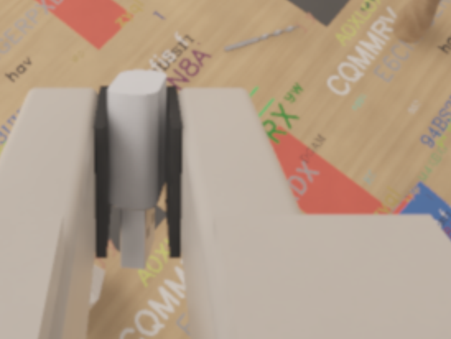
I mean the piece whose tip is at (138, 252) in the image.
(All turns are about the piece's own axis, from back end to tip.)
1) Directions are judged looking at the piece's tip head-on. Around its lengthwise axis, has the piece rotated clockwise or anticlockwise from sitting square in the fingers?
anticlockwise
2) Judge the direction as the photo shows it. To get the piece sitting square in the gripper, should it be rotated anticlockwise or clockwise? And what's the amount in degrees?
anticlockwise, 10 degrees
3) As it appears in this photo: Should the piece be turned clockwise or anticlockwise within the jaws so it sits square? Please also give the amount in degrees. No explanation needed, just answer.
anticlockwise, 10 degrees
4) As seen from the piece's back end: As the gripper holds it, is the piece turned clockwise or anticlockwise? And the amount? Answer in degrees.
clockwise, 10 degrees
